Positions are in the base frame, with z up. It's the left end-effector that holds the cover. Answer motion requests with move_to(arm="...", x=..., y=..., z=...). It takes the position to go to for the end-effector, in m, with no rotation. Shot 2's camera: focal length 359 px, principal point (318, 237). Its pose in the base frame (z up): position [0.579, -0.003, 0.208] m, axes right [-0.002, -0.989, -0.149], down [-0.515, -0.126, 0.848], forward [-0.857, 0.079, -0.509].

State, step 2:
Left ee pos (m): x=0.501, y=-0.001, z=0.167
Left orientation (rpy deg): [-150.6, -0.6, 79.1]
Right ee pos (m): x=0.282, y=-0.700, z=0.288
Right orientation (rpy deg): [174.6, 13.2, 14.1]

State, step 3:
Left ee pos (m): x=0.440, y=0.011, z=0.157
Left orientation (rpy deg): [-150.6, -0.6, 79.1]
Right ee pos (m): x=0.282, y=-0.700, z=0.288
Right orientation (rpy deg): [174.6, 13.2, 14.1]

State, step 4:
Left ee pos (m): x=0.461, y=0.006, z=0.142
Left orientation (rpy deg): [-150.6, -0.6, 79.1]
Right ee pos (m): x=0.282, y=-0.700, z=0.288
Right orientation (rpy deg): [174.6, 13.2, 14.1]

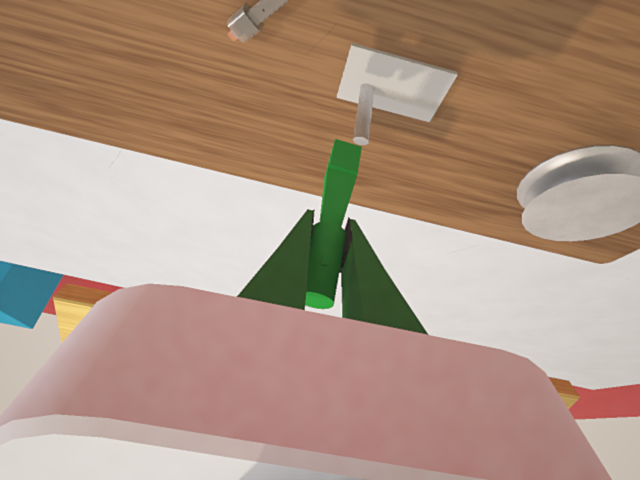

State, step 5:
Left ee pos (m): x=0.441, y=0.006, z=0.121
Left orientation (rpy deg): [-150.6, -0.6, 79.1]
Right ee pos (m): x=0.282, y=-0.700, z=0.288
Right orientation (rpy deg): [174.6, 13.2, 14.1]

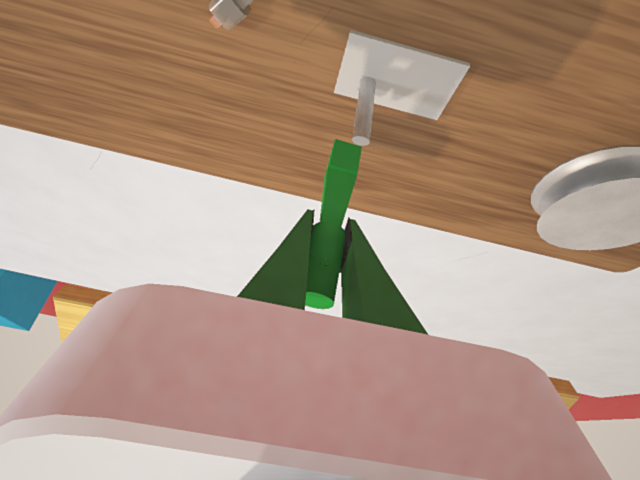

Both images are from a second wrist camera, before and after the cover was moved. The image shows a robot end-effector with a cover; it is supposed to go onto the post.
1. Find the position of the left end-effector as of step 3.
x=0.440, y=0.011, z=0.157
